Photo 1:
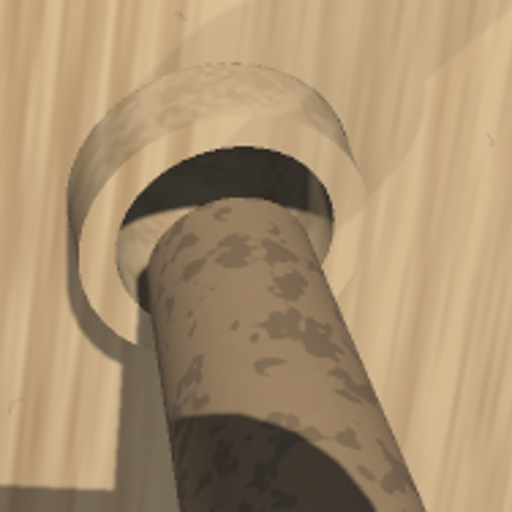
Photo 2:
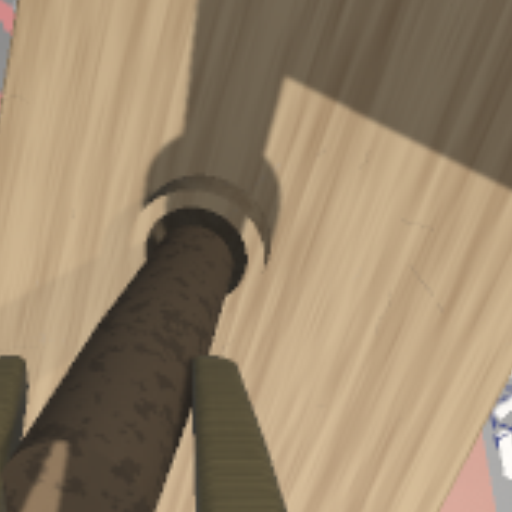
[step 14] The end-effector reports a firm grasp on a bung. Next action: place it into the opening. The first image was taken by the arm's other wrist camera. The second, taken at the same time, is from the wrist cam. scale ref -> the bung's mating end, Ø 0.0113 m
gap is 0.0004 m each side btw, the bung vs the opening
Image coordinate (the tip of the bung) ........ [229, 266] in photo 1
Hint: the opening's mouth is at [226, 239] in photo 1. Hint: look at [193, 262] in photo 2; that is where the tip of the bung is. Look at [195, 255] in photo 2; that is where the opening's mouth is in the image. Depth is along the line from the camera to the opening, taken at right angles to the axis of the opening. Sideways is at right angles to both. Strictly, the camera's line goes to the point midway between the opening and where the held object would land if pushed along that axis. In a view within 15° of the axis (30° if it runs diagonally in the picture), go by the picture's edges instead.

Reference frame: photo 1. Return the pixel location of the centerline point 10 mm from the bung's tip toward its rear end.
[266, 397]
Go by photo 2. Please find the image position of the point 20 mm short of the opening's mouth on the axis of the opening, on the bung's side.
[153, 340]
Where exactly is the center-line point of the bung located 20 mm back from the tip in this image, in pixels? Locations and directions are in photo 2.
[150, 349]
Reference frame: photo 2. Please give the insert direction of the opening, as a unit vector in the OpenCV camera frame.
[0.23, -0.46, 0.86]
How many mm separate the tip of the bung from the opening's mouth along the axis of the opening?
2.0 mm
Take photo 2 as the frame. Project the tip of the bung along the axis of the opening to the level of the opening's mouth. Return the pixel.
[197, 254]
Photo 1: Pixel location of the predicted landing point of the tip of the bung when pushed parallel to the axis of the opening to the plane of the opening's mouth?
[222, 242]
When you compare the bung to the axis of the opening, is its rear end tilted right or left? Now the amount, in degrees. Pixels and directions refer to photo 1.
0.0°
